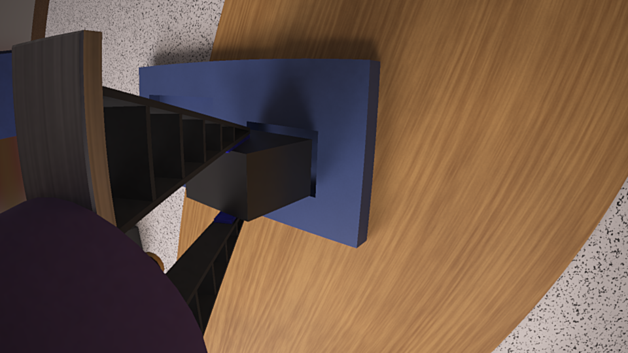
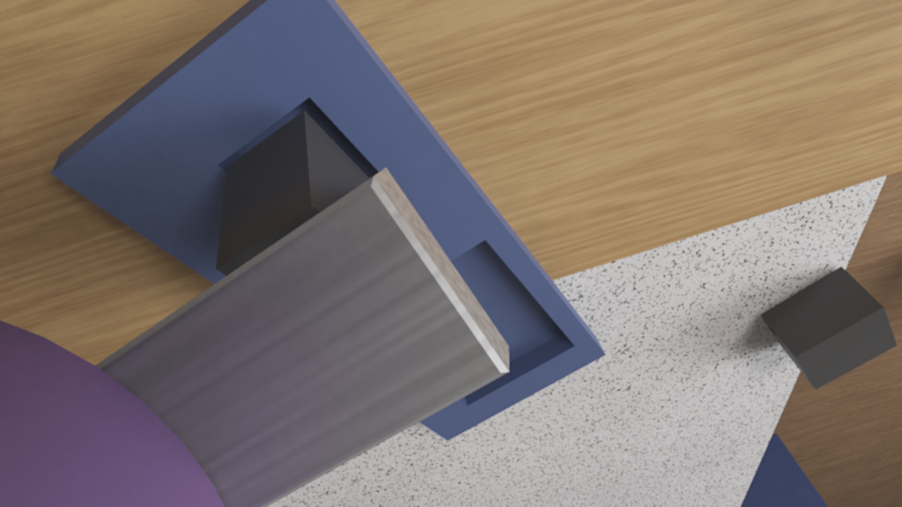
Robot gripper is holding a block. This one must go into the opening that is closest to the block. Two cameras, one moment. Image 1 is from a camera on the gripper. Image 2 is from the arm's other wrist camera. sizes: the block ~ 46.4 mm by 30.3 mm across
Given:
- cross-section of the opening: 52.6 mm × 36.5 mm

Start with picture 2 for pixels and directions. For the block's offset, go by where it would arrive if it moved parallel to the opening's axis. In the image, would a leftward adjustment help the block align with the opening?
No
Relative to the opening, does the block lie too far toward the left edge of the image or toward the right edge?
It lies too far toward the left edge.
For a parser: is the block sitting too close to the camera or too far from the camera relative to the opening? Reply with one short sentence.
It is too close to the camera.
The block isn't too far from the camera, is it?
No, it isn't.
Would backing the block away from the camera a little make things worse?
No
